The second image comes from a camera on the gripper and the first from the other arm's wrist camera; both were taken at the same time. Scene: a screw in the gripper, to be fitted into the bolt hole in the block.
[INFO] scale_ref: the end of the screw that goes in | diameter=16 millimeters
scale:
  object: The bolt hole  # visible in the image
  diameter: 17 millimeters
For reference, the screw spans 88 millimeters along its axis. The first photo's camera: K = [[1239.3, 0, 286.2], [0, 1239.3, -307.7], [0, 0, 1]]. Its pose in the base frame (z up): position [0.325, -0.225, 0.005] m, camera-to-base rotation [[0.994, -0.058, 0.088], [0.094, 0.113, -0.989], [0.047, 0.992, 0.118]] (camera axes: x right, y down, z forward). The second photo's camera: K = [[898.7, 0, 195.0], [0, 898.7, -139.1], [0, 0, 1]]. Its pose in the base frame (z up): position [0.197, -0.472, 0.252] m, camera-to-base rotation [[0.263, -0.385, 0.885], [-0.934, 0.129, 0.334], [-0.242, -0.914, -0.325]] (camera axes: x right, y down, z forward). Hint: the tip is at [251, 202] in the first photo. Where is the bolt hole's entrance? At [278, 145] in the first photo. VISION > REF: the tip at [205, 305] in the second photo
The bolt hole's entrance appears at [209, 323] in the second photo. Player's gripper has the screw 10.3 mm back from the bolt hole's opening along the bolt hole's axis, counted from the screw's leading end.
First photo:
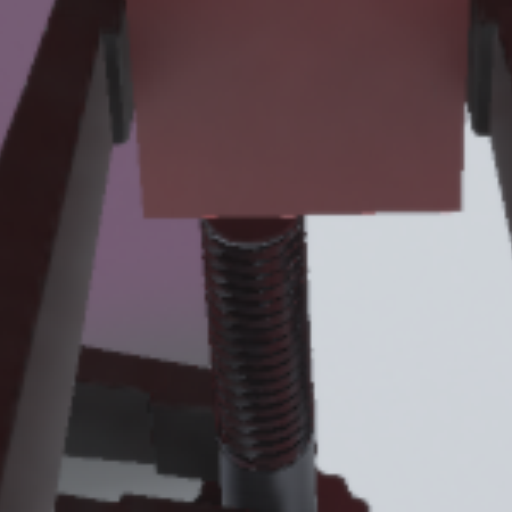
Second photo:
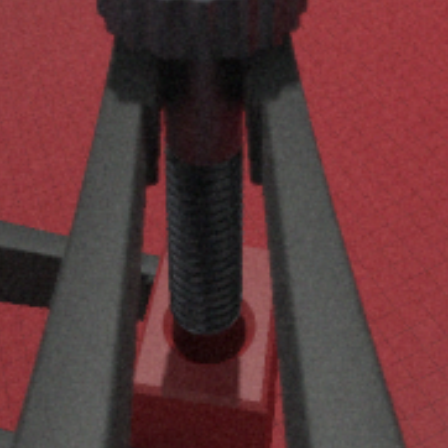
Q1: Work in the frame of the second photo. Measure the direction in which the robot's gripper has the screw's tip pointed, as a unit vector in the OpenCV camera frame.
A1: [0.01, 0.92, 0.38]
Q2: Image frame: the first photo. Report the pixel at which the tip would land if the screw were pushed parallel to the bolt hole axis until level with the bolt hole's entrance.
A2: [249, 146]
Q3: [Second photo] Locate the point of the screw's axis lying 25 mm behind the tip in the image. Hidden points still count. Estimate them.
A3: [204, 216]
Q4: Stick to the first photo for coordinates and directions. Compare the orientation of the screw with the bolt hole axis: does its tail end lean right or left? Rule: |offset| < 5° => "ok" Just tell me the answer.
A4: ok
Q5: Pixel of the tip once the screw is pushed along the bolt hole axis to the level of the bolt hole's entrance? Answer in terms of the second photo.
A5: [205, 339]
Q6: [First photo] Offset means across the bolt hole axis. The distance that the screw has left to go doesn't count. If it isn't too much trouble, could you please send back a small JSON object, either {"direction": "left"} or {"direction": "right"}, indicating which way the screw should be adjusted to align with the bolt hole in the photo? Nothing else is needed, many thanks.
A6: {"direction": "right"}
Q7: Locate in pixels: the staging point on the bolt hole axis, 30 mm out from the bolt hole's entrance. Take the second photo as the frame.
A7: [209, 222]
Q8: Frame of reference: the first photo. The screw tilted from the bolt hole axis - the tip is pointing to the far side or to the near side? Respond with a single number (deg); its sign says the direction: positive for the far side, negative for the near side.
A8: 1
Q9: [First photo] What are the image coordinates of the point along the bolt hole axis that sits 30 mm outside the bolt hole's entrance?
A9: [283, 302]
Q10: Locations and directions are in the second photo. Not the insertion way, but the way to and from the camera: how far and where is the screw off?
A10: 4 mm too close to the camera
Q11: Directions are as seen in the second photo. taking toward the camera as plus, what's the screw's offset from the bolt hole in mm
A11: +4 mm
